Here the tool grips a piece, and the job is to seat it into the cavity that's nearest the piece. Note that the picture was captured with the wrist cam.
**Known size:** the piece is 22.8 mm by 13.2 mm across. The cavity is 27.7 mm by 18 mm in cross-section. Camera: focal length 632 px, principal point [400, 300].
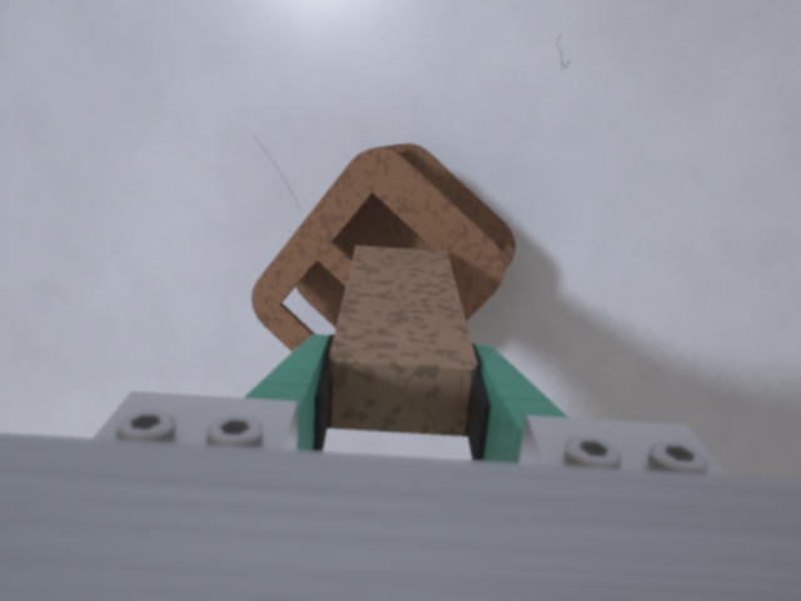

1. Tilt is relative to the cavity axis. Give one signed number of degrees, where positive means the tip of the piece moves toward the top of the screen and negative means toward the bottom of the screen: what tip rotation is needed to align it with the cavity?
-4

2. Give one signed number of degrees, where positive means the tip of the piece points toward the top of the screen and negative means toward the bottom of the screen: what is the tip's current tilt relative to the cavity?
4

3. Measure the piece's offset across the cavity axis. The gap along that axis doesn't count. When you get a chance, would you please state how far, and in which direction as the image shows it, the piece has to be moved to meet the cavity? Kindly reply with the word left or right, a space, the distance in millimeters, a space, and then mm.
left 4.0 mm

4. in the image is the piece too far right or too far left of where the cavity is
too far right

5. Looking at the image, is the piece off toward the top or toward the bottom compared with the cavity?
It's off toward the bottom of the image.

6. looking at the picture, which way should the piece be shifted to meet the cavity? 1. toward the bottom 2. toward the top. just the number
2

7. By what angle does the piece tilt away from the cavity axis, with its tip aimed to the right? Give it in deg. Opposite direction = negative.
-15

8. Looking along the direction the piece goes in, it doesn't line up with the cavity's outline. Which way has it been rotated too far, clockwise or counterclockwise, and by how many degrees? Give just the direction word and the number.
counterclockwise 36

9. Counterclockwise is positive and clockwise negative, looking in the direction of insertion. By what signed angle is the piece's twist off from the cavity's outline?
+36°
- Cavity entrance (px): [389, 253]
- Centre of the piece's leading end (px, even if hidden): [399, 272]
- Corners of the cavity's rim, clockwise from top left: [372, 191], [451, 265], [406, 313], [330, 242]
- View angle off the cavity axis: 20°
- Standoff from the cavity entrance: 4.6 mm
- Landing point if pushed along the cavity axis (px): [404, 268]
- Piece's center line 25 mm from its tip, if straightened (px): [369, 299]
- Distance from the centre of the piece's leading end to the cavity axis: 5.5 mm
